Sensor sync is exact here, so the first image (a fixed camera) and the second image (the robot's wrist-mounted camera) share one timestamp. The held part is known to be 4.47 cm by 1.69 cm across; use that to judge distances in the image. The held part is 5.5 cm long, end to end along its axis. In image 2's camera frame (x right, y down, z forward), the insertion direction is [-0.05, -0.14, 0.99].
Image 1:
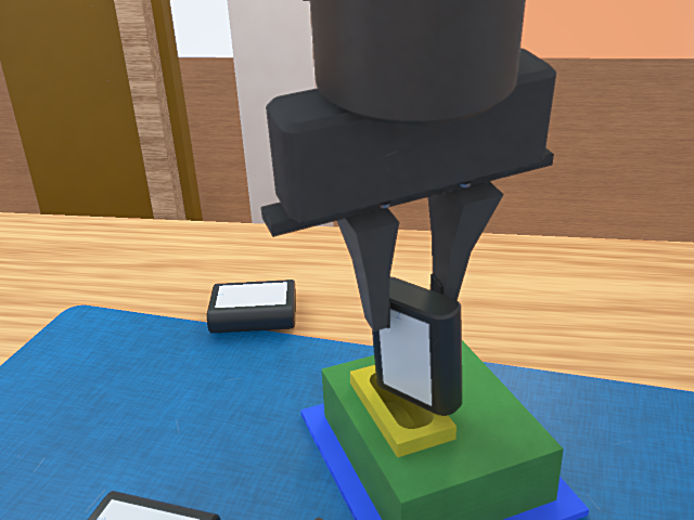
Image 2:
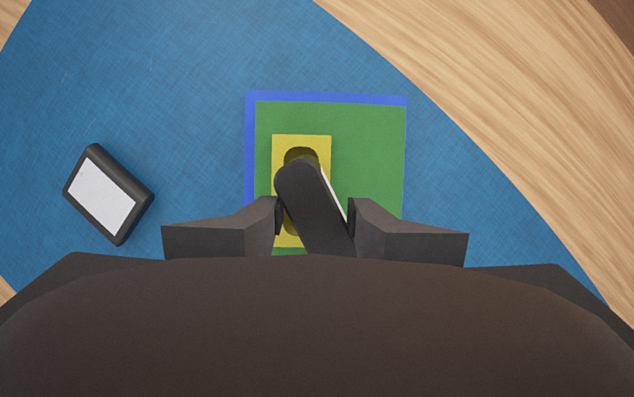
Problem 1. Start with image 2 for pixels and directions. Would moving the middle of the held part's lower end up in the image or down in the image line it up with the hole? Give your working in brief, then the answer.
Leading end at (317, 197), hole at (300, 192)
Gap along the axis ≈ 1.7 mm
Pushed straight in, it lands at (317, 196)
Its miss has a component of 4.8 px down in the image
Scale that way ≈ 1.99 px/mm
Offset = 4.8 / 1.99 = 2.4 mm
Final answer: up
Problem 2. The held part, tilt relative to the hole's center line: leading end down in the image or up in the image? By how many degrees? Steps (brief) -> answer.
Leading end at (317, 197)
50 mm back along its center line: (317, 218)
If it were straight, that would be at (325, 217)
The difference has a component of 1.0 px down in the image
At about 2.74 px/mm, that's 1.0 / 2.74 = 0.4 mm
Its tail end leans asin(0.4 / 50) = 0° that way
Final answer: 0 deg
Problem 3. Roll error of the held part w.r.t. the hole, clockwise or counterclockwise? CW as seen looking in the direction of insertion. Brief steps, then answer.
Across its leading end, its midline runs from (304, 203) to (330, 190)
Matched to the hole, that would run from (302, 196) to (332, 197)
So it's rolled about 28° counterclockwise
Final answer: counterclockwise
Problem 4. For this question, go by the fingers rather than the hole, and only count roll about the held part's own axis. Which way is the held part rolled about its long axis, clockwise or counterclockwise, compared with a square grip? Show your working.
Across its leading end, its midline runs from (304, 203) to (330, 190)
Square in the fingers, that would run from (302, 196) to (332, 197)
So it's rolled about 28° counterclockwise
Final answer: counterclockwise
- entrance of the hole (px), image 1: (400, 397)
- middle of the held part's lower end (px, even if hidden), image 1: (418, 392)
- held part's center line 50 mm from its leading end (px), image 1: (413, 305)
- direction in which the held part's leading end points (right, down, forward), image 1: [0.09, 0.86, 0.51]
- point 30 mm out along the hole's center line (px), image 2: (301, 201)
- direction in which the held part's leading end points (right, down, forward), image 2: [0.00, -0.15, 0.99]
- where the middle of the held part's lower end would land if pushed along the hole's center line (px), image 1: (418, 395)
